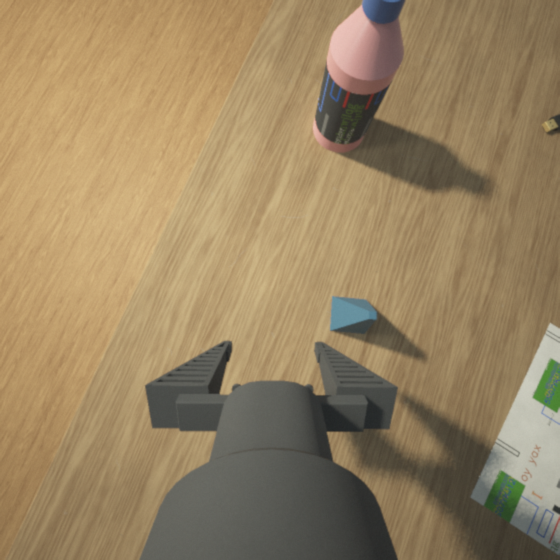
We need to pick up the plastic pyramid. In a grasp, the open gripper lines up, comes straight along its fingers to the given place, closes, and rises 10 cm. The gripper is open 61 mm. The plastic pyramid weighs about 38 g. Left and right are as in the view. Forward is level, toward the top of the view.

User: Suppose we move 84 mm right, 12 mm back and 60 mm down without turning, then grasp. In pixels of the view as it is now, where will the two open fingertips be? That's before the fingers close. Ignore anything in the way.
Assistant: (327, 349) and (388, 350)

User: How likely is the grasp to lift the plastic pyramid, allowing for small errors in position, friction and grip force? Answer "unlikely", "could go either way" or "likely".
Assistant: unlikely

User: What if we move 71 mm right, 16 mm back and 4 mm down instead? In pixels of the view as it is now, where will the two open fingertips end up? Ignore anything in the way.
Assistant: (327, 366) and (406, 366)

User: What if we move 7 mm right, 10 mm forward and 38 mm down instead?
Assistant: (247, 328) and (314, 328)

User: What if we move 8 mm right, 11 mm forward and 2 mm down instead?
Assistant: (244, 330) and (324, 331)

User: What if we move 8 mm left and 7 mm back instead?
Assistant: (221, 355) and (303, 356)

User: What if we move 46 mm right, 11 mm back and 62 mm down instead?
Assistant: (289, 348) and (350, 349)

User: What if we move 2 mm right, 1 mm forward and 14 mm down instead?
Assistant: (237, 341) and (314, 342)

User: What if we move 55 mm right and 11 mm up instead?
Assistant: (307, 347) and (393, 348)

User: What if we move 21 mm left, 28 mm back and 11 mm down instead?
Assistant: (206, 380) and (285, 381)
